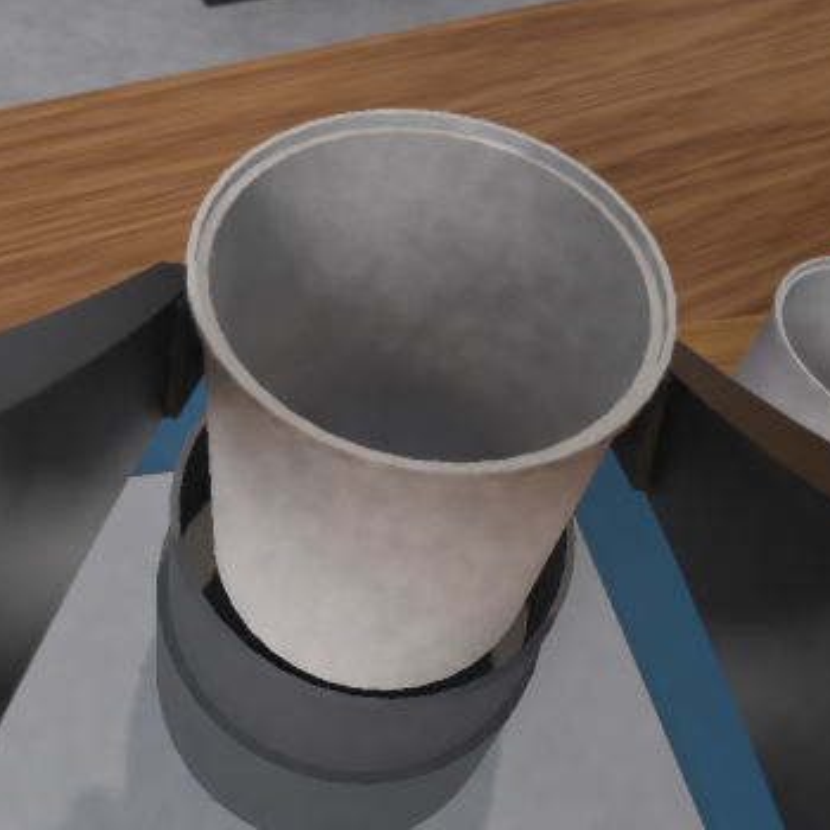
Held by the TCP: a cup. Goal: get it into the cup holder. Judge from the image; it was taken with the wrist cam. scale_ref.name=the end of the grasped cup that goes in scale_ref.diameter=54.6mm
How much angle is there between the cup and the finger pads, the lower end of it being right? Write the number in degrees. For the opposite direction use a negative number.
0
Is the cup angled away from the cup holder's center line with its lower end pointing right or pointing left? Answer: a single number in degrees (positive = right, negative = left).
2
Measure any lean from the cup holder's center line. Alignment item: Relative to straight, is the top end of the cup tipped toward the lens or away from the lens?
The top end is tipped 2° toward the lens.
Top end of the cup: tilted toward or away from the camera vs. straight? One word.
toward
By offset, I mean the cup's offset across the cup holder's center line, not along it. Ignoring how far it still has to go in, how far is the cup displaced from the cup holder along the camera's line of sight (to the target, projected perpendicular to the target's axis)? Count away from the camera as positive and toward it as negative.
-6 mm
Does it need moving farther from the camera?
Yes.
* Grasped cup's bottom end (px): [375, 527]
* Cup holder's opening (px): [376, 501]
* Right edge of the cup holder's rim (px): [565, 560]
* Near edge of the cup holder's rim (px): [321, 687]
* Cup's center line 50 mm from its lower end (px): [416, 342]
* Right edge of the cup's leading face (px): [531, 573]
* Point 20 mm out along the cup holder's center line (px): [395, 435]
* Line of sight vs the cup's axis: 30°
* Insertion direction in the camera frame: [-0.15, 0.70, 0.70]
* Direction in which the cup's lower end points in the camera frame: [-0.11, 0.69, 0.72]
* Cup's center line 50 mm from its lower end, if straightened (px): [432, 338]
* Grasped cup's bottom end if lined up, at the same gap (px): [378, 497]
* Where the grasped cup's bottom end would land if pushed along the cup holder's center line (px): [374, 531]
